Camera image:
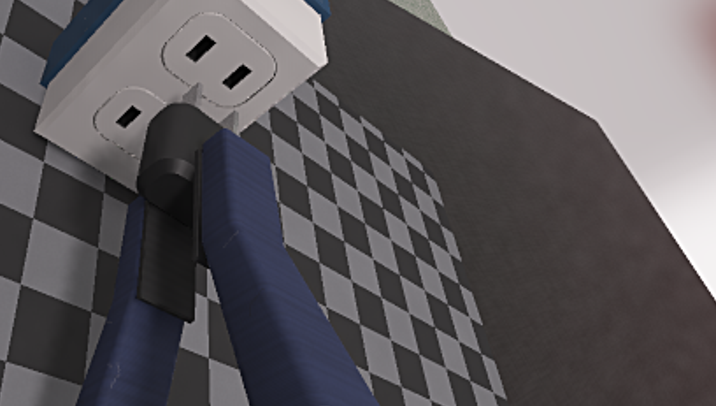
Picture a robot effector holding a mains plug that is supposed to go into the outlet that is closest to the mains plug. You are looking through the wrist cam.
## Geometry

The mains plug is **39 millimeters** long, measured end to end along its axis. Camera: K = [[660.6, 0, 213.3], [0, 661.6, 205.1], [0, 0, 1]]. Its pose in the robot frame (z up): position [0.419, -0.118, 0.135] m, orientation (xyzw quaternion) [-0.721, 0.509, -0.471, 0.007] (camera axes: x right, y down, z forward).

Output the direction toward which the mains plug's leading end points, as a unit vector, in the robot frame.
[1.00, -0.03, 0.00]
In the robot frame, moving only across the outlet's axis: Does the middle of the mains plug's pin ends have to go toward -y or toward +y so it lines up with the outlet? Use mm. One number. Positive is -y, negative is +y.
-3.9
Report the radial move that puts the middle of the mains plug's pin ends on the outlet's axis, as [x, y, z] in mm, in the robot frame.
[-0.1, 3.9, 7.1]
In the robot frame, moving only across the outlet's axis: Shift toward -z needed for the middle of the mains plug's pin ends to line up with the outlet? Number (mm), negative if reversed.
-7.1
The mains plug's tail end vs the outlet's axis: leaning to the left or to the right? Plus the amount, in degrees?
left, 2.2°
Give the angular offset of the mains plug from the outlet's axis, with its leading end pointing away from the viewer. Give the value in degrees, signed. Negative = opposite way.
1.6
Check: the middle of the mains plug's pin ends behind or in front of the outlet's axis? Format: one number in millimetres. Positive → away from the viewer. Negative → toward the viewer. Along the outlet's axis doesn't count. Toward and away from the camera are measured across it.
8.0
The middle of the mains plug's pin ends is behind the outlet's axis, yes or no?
yes
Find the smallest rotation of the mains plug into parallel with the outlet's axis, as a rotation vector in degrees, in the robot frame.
[0, 0, 3]
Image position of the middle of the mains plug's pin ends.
(211, 103)
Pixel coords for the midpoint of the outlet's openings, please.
(219, 63)
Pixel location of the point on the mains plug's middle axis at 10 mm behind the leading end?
(208, 127)
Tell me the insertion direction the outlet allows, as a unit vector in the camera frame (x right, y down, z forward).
[0.03, -0.73, 0.68]
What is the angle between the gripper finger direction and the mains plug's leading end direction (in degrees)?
4.6°
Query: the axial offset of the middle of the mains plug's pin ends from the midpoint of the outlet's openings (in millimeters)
6.9 mm
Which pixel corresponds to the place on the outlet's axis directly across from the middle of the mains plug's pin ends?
(218, 79)
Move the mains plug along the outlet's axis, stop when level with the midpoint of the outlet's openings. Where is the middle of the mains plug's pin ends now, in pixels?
(211, 87)
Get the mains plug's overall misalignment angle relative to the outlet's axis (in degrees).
2.7°
